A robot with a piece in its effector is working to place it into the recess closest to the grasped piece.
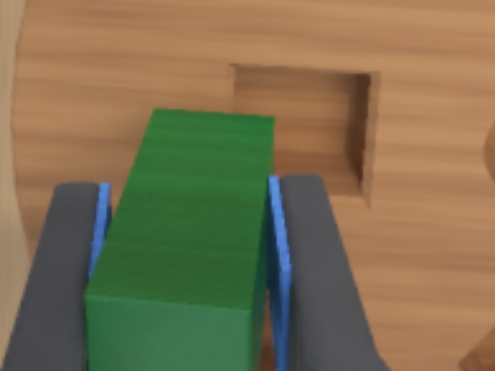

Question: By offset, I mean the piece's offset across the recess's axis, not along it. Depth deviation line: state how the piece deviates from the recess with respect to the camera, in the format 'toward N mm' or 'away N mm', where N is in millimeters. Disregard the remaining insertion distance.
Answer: away 2.5 mm
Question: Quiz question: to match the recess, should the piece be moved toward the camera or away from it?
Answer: Toward it
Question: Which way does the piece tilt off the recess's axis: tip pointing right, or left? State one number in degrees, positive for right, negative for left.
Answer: 6
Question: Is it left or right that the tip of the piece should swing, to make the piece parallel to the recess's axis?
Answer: Left
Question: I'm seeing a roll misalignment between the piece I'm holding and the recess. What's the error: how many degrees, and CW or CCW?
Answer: 3° CCW
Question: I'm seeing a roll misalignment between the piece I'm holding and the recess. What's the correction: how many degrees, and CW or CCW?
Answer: 3° CW
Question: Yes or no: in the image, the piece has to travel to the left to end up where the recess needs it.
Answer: No
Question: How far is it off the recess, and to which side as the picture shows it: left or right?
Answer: 12.9 mm to the left
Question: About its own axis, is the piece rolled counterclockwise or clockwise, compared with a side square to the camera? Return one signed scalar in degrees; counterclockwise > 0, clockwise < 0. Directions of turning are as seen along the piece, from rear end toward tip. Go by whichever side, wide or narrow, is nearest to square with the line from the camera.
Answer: 12
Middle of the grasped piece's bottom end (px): [214, 165]
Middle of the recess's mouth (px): [299, 138]
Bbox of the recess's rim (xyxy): [228, 71, 372, 202]
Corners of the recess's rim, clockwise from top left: [234, 71], [372, 79], [362, 202], [228, 195]
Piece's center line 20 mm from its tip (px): [192, 264]
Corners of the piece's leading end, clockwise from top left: [154, 106], [275, 114], [273, 225], [156, 215]
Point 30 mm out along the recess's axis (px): [315, 293]
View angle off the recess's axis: 34°
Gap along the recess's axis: 2.7 mm
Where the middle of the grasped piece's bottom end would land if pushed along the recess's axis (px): [215, 154]
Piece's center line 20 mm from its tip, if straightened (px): [208, 266]
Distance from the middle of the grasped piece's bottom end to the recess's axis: 13.2 mm
